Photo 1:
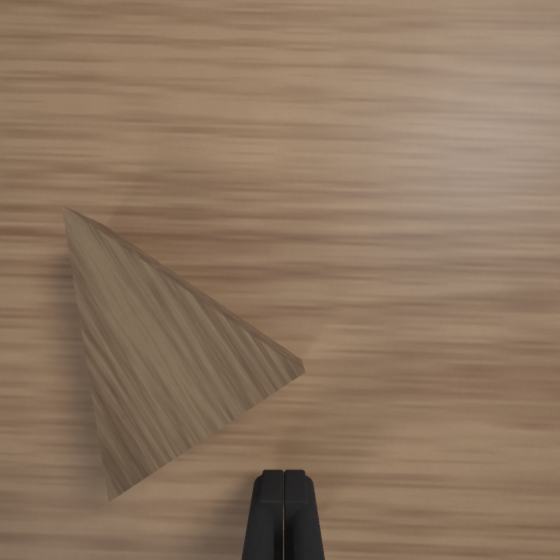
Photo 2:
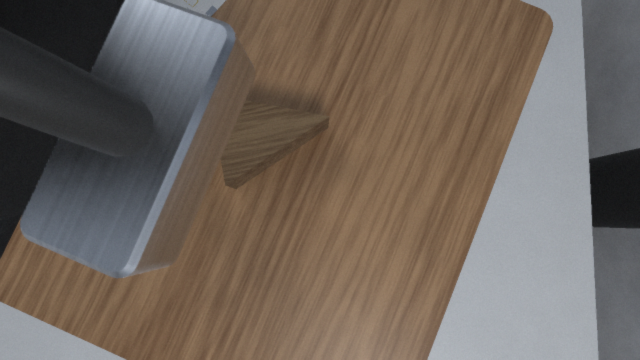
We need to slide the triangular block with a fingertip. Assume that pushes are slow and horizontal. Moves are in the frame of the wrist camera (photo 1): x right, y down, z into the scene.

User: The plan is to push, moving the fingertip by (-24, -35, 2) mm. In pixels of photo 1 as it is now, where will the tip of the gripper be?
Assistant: (206, 393)

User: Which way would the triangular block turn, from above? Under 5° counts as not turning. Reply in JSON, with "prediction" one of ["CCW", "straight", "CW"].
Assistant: {"prediction": "straight"}

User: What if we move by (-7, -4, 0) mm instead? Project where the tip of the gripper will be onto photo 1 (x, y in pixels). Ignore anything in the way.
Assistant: (260, 497)
